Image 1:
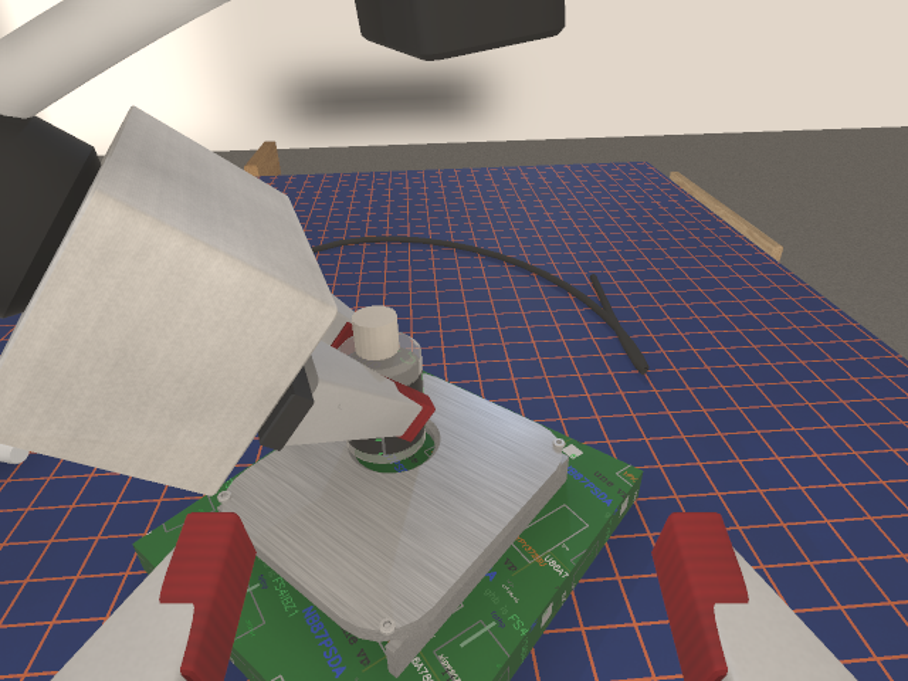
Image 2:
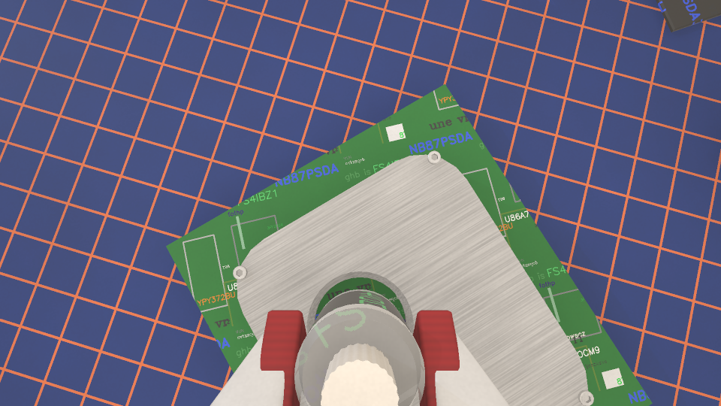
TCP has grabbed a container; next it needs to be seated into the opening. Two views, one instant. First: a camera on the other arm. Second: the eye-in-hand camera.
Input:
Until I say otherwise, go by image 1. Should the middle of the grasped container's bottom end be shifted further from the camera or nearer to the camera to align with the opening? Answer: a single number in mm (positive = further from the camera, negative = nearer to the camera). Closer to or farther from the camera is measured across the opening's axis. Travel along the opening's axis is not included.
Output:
0
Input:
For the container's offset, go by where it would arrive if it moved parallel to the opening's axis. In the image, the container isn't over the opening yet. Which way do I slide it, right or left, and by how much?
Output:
Right, 3 mm
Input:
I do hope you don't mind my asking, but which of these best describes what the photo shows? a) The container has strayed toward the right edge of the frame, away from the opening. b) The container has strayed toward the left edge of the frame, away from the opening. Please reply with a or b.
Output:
b
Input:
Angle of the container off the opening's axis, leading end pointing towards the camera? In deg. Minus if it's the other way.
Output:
0
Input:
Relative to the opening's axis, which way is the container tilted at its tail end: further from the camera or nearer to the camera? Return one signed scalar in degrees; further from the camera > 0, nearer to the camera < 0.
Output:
0
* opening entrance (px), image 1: [394, 439]
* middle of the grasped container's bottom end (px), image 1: [386, 439]
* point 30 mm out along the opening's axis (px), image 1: [387, 371]
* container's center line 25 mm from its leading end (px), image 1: [381, 383]
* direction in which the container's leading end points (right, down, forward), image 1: [0.02, 0.85, 0.53]
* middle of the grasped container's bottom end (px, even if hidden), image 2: [359, 335]
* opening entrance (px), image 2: [360, 325]
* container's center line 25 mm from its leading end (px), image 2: [359, 358]
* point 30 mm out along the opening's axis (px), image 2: [360, 352]
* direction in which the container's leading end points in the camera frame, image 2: [0.00, 0.12, 0.99]
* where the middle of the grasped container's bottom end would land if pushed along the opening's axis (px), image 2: [359, 334]
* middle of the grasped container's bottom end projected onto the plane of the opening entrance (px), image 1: [386, 441]
